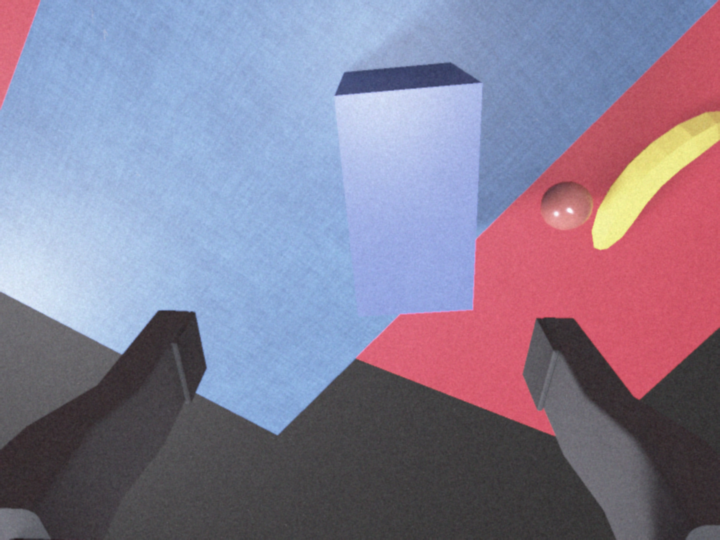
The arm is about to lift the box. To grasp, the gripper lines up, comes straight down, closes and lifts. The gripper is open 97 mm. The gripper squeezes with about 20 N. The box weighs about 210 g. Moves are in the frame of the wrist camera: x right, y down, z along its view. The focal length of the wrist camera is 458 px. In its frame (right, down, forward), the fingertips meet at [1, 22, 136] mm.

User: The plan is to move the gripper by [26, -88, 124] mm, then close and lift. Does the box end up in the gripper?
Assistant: Yes
